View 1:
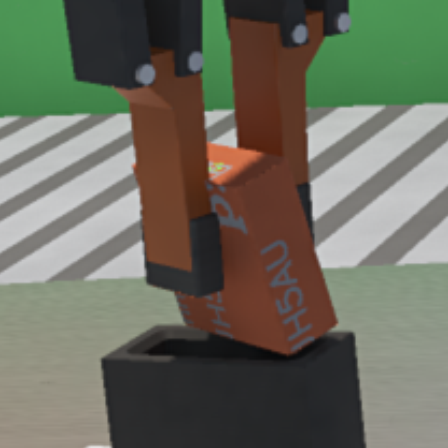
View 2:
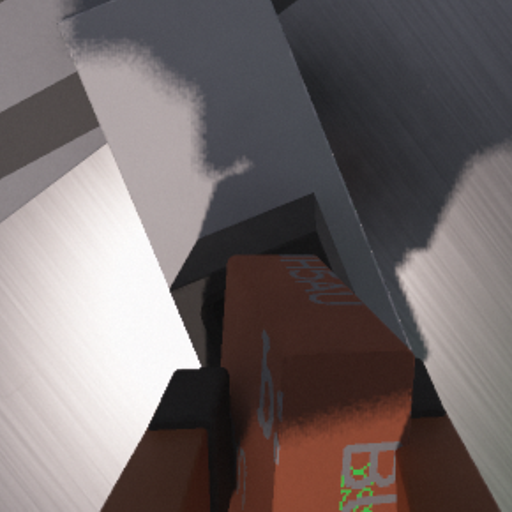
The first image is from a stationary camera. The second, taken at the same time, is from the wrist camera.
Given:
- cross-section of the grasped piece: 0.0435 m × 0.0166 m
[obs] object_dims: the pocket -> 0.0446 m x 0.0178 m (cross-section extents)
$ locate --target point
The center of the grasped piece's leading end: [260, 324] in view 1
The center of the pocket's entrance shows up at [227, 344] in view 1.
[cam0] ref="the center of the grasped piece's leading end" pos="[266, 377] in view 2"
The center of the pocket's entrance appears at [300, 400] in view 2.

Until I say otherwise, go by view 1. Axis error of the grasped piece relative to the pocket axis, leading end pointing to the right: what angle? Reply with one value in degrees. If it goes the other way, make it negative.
11
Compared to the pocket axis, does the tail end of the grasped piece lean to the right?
No
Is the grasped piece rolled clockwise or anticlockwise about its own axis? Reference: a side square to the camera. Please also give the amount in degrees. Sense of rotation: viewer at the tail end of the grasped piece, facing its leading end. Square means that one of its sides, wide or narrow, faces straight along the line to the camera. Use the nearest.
32° anticlockwise
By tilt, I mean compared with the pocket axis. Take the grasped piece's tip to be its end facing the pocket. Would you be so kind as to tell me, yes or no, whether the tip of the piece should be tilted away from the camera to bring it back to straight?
No
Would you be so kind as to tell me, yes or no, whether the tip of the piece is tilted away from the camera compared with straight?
Yes
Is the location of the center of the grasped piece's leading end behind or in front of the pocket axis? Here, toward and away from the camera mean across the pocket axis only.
In front
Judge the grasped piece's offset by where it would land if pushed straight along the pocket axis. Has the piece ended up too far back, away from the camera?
No
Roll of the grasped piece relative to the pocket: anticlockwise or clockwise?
Clockwise
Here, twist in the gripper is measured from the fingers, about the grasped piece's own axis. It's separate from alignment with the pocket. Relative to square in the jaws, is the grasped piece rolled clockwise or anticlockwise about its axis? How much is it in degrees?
6° clockwise
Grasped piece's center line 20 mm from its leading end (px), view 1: [236, 252]
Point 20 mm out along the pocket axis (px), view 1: [218, 266]
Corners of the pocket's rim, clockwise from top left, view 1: [130, 351], [165, 330], [324, 336], [293, 358]
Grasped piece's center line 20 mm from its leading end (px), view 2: [292, 431]
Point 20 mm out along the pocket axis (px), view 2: [299, 458]
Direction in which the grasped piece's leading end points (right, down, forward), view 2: [-0.26, -0.05, 0.97]
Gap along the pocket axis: 4.5 mm
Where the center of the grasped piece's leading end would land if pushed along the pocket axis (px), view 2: [267, 366]
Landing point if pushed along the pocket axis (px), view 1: [262, 341]
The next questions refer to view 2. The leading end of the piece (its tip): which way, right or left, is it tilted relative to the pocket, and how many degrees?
Left, 14°
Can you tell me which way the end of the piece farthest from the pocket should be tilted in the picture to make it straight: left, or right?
Left
